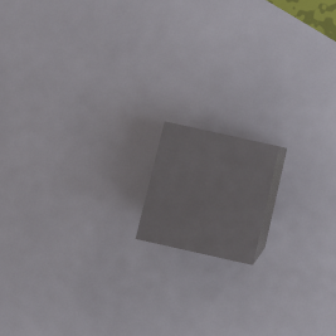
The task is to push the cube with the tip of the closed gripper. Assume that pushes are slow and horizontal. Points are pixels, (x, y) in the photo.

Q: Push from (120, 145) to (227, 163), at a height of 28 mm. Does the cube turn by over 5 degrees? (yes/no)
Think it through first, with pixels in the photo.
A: In the photo, it goes mostly right.
The center of mass is at (218, 189).
The push's line passes above the center of mass.
Pushing right, above the center of mass, turns it clockwise.
Answer: yes
